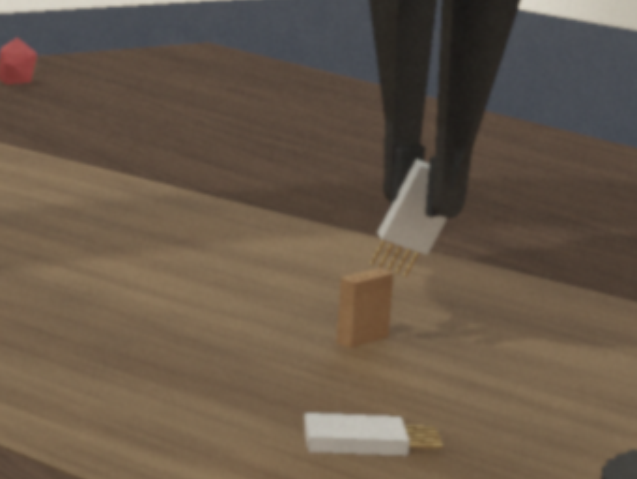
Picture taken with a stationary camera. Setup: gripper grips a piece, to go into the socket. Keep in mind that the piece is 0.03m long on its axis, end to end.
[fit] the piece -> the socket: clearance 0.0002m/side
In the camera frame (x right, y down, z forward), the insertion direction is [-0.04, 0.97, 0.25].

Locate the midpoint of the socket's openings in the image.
[367, 275]
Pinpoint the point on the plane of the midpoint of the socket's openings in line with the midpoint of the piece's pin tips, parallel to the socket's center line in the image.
[387, 283]
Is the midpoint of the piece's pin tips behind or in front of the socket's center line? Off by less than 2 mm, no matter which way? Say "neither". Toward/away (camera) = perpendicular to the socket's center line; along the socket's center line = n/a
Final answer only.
In front
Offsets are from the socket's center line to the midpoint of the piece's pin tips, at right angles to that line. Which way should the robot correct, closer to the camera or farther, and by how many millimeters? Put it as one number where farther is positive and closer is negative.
+5.6 mm
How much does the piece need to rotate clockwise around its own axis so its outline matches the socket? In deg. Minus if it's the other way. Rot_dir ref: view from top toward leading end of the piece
-28.6
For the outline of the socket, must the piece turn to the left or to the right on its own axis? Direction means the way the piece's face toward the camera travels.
Right
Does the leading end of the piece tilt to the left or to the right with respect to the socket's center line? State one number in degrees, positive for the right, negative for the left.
-22.7
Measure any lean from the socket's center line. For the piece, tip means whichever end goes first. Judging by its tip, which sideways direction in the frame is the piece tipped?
Left
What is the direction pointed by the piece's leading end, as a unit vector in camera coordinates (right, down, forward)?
[-0.42, 0.85, 0.32]
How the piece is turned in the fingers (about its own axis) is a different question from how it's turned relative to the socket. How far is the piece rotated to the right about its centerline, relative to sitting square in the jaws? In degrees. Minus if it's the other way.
-26.4
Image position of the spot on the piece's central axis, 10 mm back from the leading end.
[405, 237]
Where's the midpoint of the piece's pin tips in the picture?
[388, 270]
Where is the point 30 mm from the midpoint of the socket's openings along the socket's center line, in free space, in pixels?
[375, 164]
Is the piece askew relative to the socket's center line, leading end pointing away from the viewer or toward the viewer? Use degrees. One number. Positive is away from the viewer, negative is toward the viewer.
2.8
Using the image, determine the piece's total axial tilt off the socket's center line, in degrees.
22.8
